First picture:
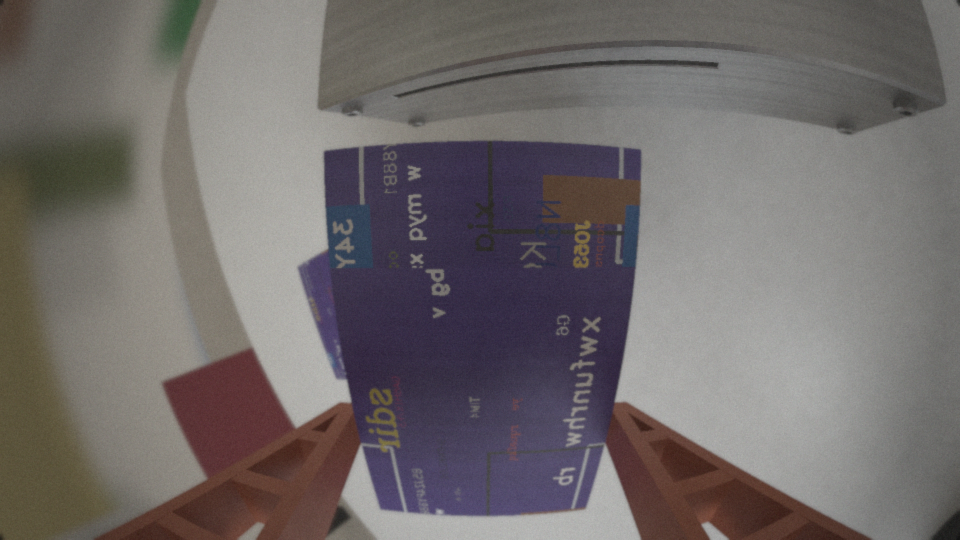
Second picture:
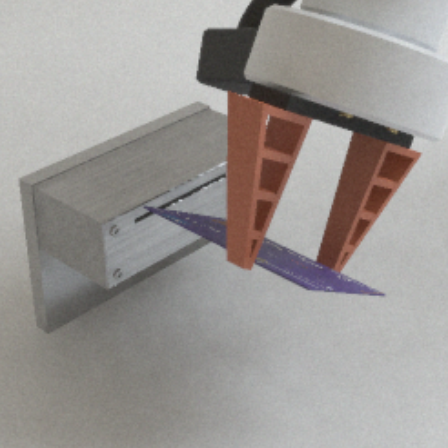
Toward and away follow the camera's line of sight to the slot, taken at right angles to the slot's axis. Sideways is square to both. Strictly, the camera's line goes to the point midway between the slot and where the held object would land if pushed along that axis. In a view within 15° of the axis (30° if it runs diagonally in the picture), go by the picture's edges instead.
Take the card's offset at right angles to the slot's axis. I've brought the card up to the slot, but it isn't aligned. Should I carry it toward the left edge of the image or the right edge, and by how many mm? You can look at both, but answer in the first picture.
The right edge, 7.4 mm
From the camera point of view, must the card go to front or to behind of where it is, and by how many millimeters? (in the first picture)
To front, 3.9 mm
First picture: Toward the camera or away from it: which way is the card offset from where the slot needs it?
Away
